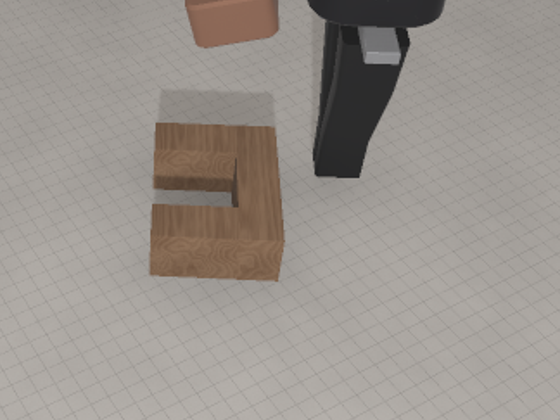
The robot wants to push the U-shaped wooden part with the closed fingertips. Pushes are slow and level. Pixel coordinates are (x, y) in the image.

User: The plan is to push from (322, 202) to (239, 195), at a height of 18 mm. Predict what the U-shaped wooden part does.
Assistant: It slides along with almost no turn.
